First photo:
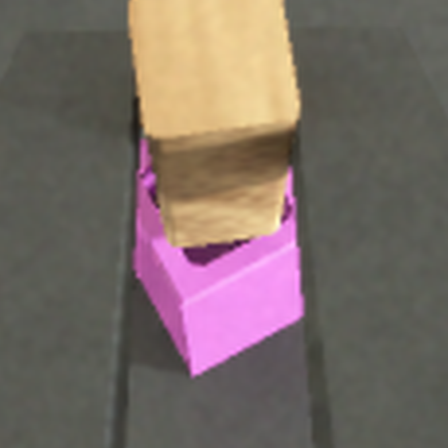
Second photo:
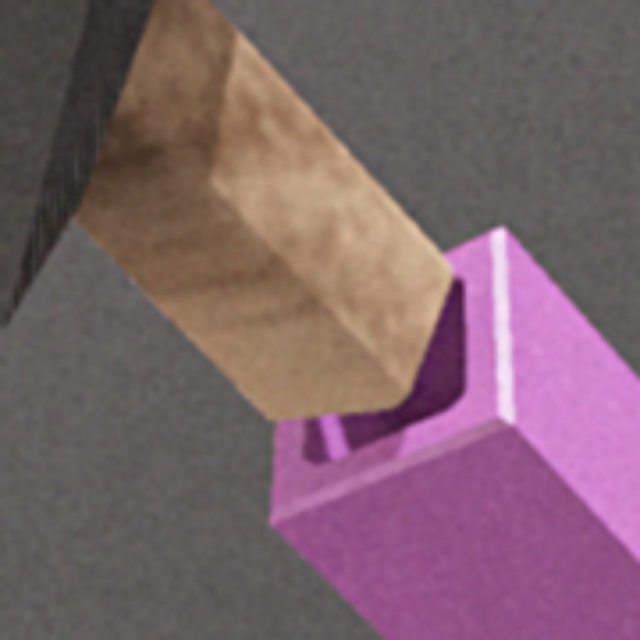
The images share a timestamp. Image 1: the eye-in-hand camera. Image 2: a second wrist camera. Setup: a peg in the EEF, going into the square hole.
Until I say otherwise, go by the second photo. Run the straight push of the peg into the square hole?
Not yet. Roll the peg 21 deg counterclockwise, as seen from its rear end. Then guide it straight in.

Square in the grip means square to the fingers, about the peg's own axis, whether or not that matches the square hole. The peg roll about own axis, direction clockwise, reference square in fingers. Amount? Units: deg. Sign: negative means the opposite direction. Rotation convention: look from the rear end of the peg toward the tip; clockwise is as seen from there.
-7
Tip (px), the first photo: [216, 186]
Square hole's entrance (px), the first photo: [216, 192]
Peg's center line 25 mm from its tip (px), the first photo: [213, 82]
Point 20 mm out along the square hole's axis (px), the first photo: [215, 116]
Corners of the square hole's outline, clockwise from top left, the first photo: [137, 170], [239, 117], [296, 215], [192, 270]
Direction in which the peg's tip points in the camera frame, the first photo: [0.01, 0.30, 0.95]
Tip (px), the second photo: [359, 342]
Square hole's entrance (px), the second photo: [384, 369]
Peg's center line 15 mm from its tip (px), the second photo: [159, 131]
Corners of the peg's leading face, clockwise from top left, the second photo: [318, 284], [458, 260], [403, 406], [261, 422]
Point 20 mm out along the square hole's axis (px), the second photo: [117, 85]
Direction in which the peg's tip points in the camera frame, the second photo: [0.66, 0.67, 0.33]
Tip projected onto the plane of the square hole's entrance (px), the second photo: [384, 369]
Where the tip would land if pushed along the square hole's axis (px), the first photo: [216, 192]
